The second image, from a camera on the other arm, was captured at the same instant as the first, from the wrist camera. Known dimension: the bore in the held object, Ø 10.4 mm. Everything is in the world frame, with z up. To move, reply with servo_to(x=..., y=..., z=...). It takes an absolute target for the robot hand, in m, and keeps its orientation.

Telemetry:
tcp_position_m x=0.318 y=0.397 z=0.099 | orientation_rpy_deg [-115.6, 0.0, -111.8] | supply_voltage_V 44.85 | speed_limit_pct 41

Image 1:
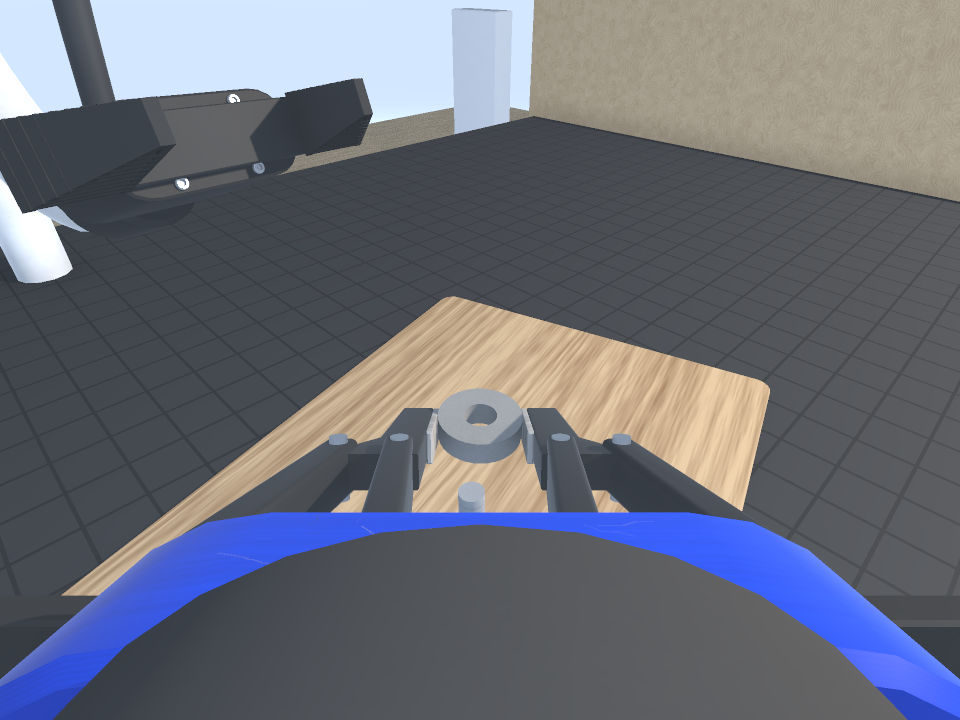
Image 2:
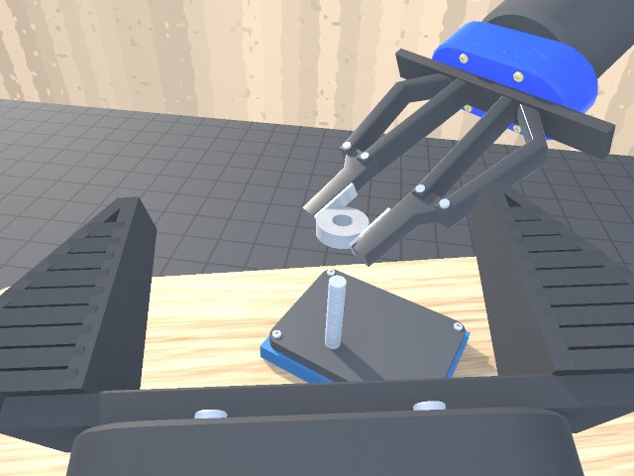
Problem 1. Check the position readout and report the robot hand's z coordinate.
0.099 m
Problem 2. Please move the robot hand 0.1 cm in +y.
servo_to(x=0.318, y=0.398, z=0.099)
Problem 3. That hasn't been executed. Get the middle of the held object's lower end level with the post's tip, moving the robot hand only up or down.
servo_to(x=0.318, y=0.397, z=0.070)
